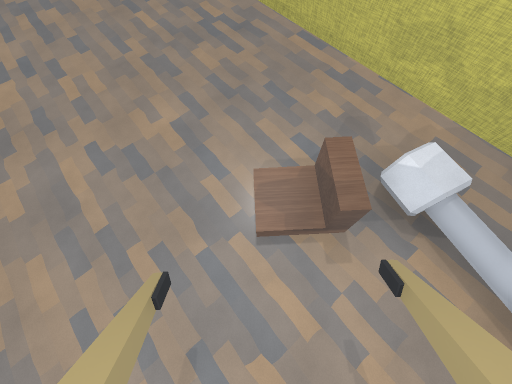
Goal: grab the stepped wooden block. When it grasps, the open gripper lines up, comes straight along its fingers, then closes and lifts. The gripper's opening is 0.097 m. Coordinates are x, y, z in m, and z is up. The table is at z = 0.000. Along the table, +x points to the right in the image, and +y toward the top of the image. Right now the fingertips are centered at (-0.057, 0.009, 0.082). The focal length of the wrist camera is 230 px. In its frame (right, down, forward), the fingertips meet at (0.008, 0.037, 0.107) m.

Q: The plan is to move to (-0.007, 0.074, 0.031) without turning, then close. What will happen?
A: It's held firmly, and lifts cleanly.

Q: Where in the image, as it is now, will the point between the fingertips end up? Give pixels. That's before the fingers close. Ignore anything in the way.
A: (333, 191)

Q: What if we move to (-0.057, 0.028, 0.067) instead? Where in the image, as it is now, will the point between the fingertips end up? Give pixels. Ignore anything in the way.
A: (272, 240)

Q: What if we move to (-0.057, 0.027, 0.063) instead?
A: (271, 243)

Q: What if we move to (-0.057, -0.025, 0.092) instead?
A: (278, 367)

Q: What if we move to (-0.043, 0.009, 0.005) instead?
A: (289, 282)
